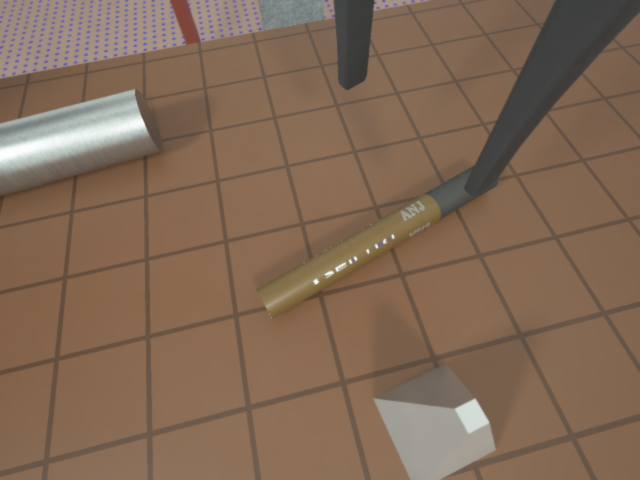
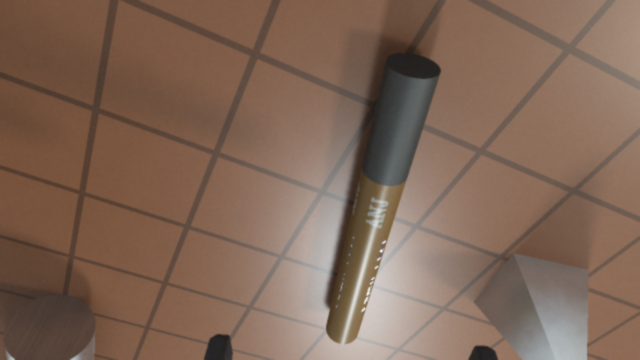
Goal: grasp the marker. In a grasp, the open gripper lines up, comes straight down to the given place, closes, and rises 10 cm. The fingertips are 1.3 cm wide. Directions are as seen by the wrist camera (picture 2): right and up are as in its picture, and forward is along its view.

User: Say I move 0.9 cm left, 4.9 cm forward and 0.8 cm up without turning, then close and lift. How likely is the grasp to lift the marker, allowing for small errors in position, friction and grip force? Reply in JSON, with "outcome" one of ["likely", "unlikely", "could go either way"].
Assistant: {"outcome": "unlikely"}

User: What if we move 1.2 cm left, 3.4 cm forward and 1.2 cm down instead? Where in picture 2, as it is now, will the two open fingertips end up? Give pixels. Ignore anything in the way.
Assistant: [217, 343] and [404, 351]

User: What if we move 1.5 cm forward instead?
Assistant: [240, 327] and [454, 336]
